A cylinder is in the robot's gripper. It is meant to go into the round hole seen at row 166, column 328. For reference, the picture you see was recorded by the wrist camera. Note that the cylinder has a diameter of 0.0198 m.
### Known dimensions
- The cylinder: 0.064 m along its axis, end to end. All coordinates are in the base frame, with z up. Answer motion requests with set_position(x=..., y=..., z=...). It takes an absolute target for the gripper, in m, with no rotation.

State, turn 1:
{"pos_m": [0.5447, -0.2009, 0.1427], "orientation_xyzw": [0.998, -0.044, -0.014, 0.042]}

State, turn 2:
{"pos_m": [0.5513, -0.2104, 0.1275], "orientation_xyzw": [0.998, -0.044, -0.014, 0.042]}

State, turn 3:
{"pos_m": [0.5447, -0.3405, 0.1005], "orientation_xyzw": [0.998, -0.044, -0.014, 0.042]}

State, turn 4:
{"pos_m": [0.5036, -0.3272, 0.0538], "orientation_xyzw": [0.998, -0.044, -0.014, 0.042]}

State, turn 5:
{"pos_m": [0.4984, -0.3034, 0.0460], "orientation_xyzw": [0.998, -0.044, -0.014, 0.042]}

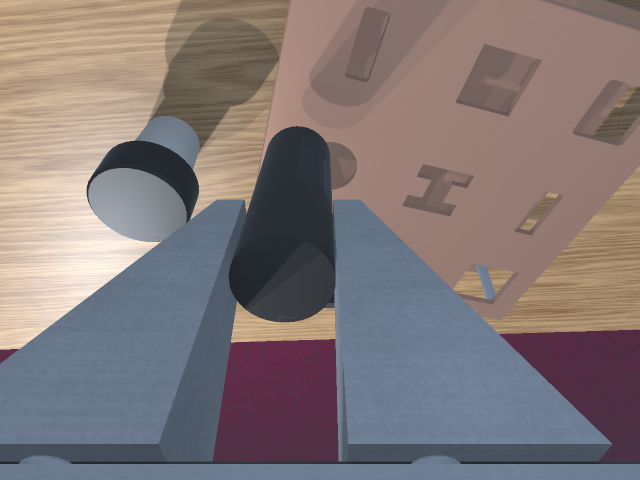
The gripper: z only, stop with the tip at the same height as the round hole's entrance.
set_position(x=0.4984, y=-0.3034, z=0.0319)

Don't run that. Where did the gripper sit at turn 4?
[0.5036, -0.3272, 0.0538]

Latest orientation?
[0.998, -0.044, -0.014, 0.042]
